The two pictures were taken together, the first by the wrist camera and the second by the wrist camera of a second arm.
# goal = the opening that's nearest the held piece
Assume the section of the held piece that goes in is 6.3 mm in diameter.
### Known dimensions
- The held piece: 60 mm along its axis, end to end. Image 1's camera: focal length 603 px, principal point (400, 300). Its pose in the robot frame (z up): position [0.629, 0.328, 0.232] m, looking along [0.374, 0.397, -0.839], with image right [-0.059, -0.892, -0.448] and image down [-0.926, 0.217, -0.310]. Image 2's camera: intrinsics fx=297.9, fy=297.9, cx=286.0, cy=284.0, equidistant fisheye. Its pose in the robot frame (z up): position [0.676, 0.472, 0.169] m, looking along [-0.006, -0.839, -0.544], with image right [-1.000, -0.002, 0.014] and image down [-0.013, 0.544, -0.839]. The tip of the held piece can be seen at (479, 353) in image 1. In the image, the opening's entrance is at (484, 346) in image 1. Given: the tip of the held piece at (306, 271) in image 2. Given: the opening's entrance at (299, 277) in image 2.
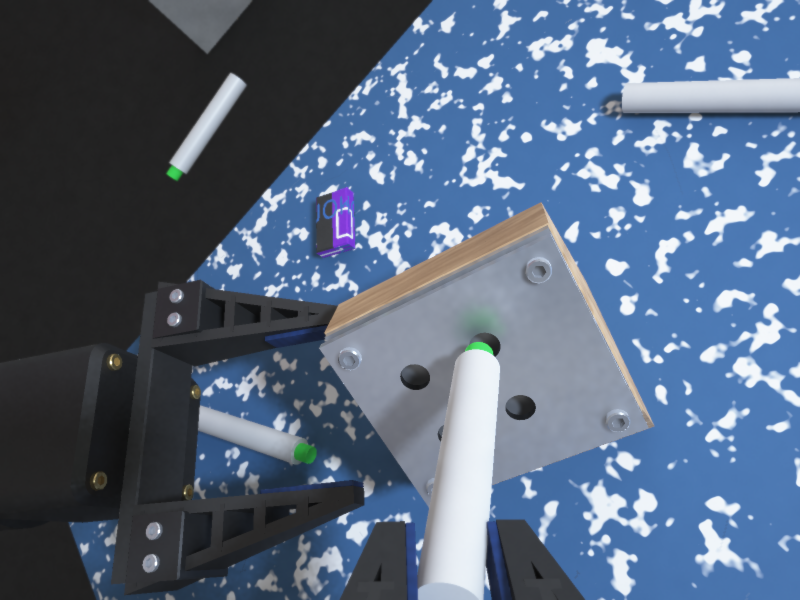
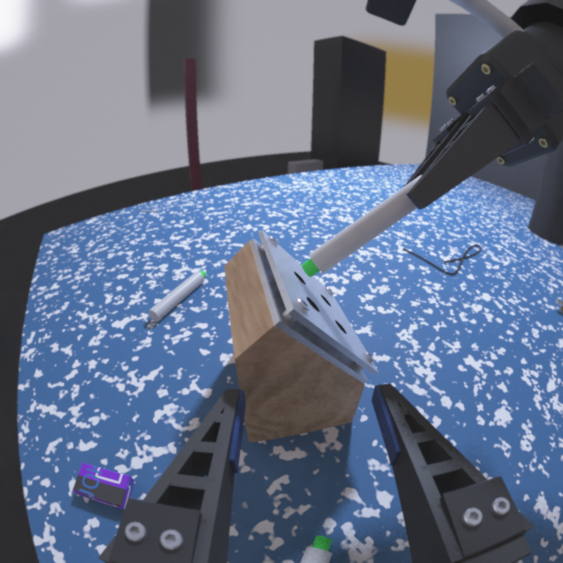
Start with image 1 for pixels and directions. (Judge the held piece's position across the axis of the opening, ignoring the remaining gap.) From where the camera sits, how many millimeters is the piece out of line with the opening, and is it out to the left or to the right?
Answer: 1.3 mm, to the left
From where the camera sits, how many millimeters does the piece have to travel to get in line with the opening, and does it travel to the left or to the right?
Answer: 1.3 mm, to the right
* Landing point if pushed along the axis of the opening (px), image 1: (479, 344)
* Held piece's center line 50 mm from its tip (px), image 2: (407, 199)
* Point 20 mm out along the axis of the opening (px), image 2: (335, 245)
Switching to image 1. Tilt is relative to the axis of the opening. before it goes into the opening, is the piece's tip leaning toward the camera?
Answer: yes
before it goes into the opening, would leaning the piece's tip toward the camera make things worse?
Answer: yes
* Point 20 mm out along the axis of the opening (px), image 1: (485, 394)
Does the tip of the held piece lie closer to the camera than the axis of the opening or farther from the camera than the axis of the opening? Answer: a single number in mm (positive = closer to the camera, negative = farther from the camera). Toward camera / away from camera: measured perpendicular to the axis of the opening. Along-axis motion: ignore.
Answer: 0.5
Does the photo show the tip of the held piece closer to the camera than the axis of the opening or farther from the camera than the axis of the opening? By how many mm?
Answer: Closer, 0.5 mm
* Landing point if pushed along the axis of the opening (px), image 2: (298, 277)
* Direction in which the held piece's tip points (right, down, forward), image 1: [0.18, -0.51, 0.84]
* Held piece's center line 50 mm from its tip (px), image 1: (455, 542)
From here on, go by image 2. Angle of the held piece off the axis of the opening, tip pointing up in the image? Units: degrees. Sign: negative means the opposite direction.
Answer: 7.0
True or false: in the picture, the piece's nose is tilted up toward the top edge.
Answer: True
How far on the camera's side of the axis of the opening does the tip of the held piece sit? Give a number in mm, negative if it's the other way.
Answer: 1.3
